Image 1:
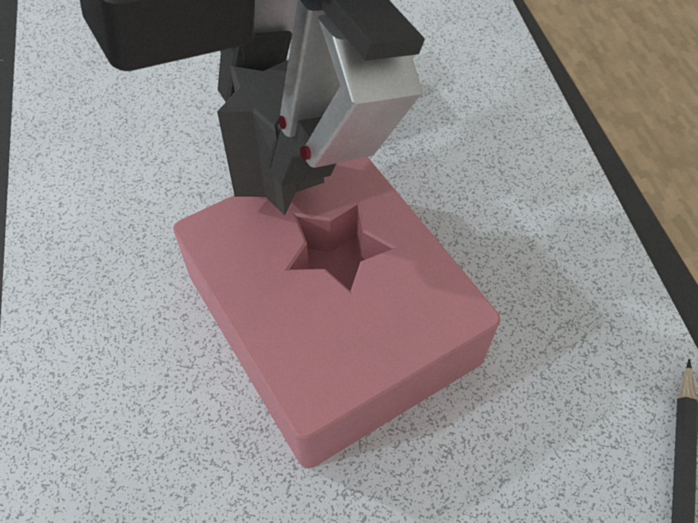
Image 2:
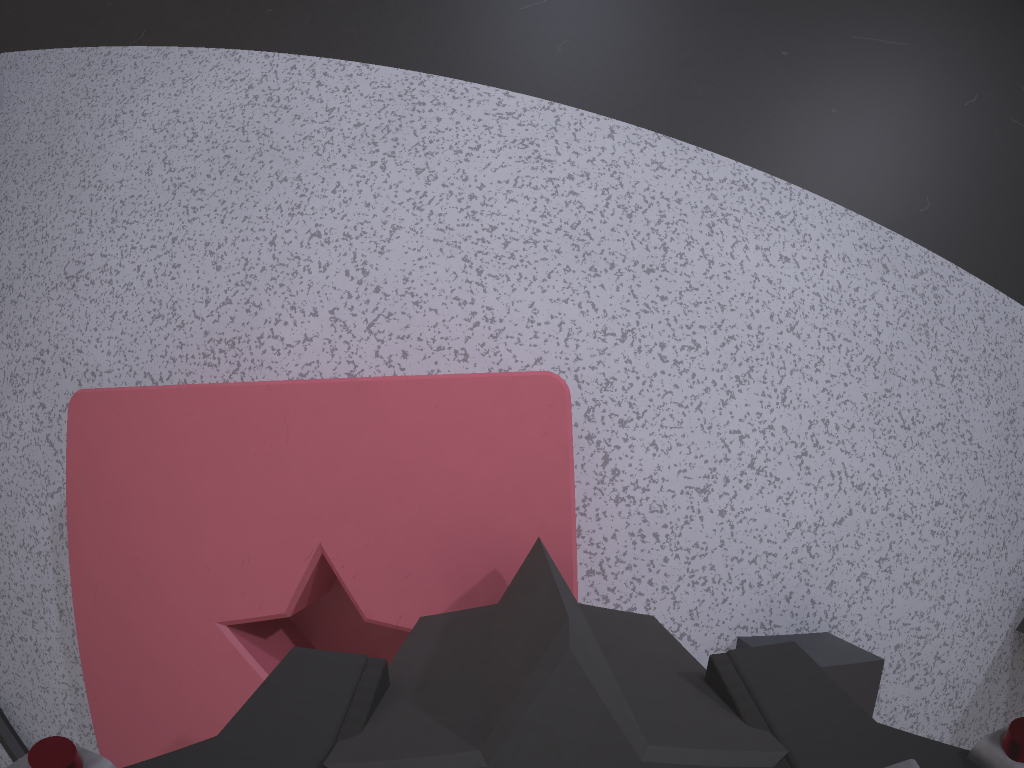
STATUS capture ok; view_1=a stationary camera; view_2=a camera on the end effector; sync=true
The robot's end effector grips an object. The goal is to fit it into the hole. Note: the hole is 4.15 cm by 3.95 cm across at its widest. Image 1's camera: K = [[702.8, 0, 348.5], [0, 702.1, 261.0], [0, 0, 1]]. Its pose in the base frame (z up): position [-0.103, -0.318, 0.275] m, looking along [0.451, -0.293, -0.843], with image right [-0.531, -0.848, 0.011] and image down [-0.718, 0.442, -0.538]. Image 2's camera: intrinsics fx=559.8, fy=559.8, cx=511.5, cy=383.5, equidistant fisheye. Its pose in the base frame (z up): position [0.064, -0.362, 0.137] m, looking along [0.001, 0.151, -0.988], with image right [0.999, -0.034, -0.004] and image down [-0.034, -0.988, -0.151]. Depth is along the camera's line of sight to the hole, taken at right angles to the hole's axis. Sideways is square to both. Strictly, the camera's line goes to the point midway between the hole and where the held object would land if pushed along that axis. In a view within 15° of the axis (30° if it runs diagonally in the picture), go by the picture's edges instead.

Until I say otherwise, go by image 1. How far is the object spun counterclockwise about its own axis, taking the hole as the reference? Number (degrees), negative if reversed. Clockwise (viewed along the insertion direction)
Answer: -2
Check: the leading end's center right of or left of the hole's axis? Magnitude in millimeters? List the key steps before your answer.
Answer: Leading end at (277, 179), hole at (337, 243)
Gap along the axis ≈ 5.6 mm
Pushed straight in, it lands at (278, 188)
Its miss has a component of 54.6 px left
Scale that way ≈ 2.47 px/mm
Offset = 54.6 / 2.47 = 22.1 mm
Answer: Left, 22.1 mm
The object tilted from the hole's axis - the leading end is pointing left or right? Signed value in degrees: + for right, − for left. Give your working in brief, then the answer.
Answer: Leading end at (277, 179)
30 mm back along its center line: (271, 128)
If it were straight, that would be at (271, 128)
The difference has a component of 0.0 px left
At about 2.69 px/mm, that's 0.0 / 2.69 = 0.0 mm
Its back end leans asin(0.0 / 30) = 0° that way
Answer: 0
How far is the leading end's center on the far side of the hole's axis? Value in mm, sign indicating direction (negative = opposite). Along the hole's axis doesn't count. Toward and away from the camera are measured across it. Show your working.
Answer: Image 1: leading end at (277, 179), hole at (337, 243)
Image 2: leading end at (537, 652), hole at (329, 671)
Let g be the gap along the axis, d the offset away from image 1's camera, and s the offset to the right in image 1
s ≈ -22.1 mm
In image 1 it looks 26.2 mm out along the axis: 0.56 g + 0.83 d + 0.06 s = 26.2
In image 2 it looks 22.3 mm across the axis (right is positive): 0.96 d + 0.28 s = 22.3
Solving: g = 5.2 mm, d = 29.7 mm
Answer: +29.7
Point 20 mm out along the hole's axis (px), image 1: (336, 213)
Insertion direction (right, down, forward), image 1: [-0.01, 0.54, 0.84]
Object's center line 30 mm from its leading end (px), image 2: (547, 737)
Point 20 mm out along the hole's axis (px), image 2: (287, 715)
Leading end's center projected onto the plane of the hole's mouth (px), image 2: (535, 642)
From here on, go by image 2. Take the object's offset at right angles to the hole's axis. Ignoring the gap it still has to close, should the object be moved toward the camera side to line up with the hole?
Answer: No
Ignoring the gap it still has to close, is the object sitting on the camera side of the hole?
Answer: Yes
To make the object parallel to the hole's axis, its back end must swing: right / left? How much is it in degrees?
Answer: 0°
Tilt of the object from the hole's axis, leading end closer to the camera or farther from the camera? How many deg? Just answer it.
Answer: 0°
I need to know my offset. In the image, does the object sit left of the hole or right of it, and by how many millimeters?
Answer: Right of it, 30.2 mm
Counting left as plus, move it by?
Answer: 30.2 mm
